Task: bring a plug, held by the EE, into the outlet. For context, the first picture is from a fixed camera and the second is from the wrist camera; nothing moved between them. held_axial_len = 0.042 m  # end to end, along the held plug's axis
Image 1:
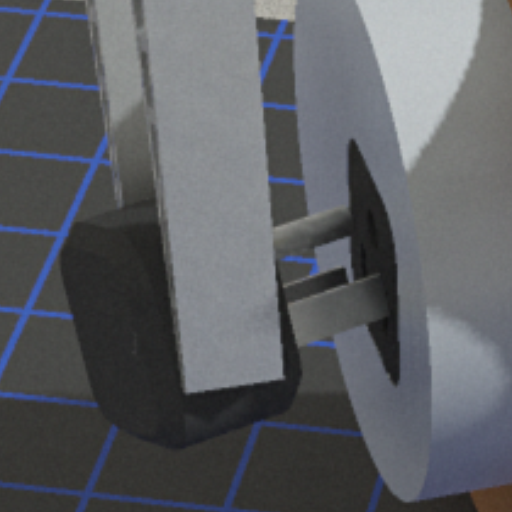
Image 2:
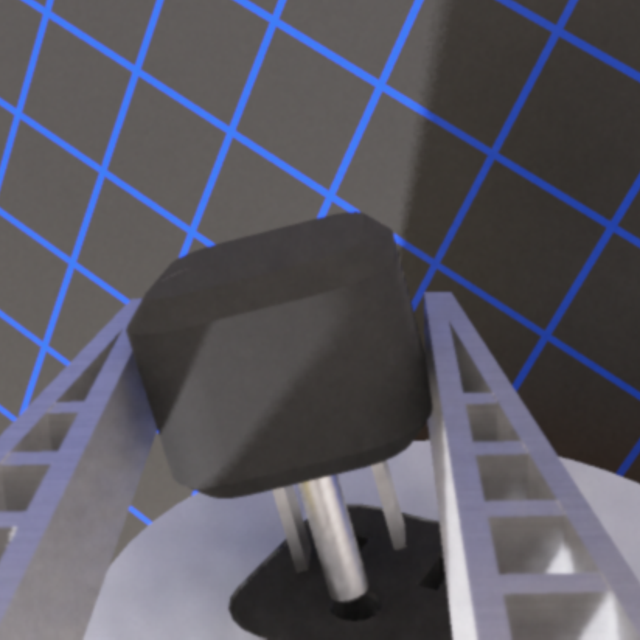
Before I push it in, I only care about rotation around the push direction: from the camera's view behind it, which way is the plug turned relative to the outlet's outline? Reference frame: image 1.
Counterclockwise
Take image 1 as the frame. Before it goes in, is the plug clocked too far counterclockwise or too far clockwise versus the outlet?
counterclockwise
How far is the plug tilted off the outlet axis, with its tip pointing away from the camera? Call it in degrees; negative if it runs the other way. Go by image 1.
12.8
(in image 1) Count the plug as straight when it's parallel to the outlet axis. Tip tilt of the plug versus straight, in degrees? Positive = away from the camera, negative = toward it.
+12.8°
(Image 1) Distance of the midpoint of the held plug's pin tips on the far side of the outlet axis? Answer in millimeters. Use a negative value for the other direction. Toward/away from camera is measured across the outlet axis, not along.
-3.3
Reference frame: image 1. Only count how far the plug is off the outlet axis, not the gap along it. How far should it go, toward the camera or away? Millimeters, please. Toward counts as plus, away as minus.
-3.3 mm
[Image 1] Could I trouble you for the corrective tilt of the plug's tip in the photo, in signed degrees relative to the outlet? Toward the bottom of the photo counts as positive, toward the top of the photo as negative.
+8.4°
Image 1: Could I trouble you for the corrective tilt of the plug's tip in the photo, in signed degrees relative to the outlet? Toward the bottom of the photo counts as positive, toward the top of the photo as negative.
+8.4°
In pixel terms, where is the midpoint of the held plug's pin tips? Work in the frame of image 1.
[359, 256]
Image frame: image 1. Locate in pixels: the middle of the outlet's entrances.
[373, 262]
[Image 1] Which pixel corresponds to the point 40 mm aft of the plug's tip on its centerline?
[118, 338]
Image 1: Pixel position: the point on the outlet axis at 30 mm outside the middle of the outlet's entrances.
[177, 295]
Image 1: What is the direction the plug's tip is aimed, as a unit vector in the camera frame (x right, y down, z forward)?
[0.85, -0.32, 0.42]
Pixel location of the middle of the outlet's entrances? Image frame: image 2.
[375, 579]
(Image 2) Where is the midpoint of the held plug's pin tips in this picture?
[351, 570]
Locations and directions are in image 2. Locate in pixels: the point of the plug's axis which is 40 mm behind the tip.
[264, 265]
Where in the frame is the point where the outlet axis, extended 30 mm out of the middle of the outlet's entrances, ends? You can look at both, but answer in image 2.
[373, 360]
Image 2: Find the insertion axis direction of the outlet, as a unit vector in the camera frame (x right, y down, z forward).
[0.01, 0.95, 0.32]
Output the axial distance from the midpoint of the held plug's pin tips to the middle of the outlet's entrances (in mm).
2.6 mm
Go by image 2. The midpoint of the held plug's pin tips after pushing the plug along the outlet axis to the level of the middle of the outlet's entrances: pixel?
[351, 588]
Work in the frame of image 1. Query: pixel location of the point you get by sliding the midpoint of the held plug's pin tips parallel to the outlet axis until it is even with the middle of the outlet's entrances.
[376, 254]
